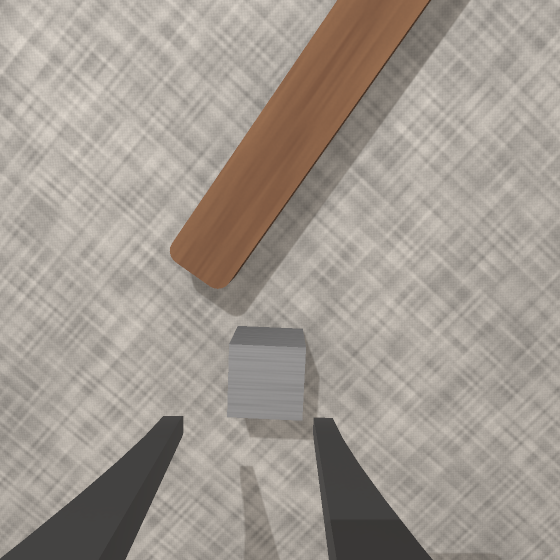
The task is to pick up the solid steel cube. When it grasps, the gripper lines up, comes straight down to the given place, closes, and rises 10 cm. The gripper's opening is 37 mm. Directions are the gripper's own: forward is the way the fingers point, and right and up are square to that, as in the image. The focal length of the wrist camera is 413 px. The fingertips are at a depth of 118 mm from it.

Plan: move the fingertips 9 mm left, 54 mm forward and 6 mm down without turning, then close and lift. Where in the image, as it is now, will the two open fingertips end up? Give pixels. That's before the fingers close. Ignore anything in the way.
(193, 376) and (281, 377)

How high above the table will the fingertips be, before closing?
13 mm

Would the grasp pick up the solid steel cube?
No.

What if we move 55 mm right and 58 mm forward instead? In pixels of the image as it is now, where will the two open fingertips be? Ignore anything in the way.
(347, 360) and (435, 361)

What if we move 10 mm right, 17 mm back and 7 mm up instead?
(206, 431) and (360, 433)

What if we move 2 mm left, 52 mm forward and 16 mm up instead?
(209, 324) and (300, 325)

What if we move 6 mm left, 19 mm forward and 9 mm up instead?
(177, 371) and (290, 373)

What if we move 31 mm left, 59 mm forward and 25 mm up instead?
(141, 299) and (229, 300)

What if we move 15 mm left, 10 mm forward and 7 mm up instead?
(141, 385) and (262, 386)
